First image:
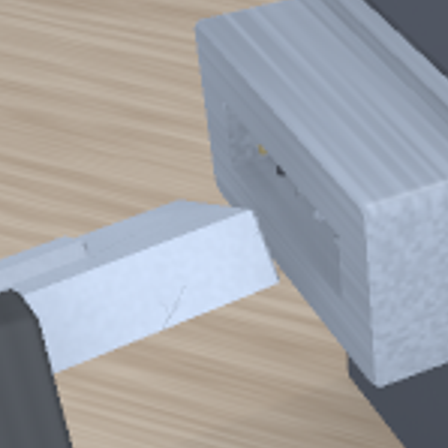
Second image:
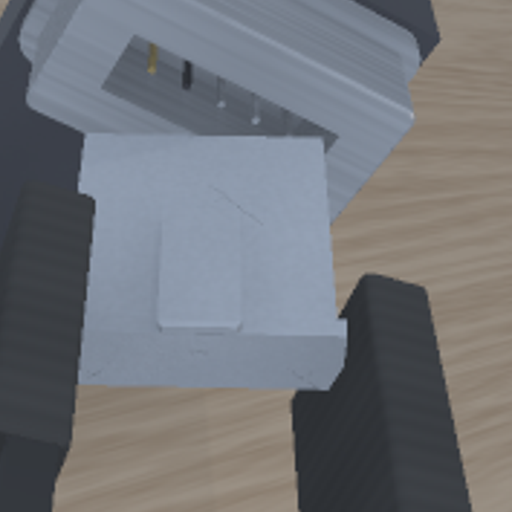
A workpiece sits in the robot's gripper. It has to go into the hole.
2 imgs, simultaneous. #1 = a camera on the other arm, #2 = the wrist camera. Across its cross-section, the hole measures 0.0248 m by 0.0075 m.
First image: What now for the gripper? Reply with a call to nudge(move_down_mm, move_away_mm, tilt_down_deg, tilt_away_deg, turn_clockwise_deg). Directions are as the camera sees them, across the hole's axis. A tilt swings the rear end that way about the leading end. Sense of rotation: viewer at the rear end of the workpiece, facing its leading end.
nudge(-2.0, -2.1, -4, -1, 29)
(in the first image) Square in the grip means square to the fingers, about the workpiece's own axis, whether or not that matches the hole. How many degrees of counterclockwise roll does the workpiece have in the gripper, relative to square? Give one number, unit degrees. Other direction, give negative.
19
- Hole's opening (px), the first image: (281, 198)
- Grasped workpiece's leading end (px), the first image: (228, 237)
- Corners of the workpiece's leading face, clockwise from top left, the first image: (181, 198), (254, 208), (281, 281), (206, 262)
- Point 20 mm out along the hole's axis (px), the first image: (62, 263)
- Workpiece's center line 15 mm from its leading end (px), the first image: (67, 299)
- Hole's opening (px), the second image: (221, 112)
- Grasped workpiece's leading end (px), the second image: (203, 158)
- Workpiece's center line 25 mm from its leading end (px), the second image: (199, 341)
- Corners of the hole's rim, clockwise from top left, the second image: (134, 33), (339, 135), (301, 184), (100, 88)
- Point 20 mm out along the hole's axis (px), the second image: (223, 233)
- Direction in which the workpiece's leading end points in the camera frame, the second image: [0.02, -0.69, 0.72]
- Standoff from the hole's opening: 0.52 cm
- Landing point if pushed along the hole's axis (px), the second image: (203, 130)
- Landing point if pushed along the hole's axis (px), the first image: (281, 221)
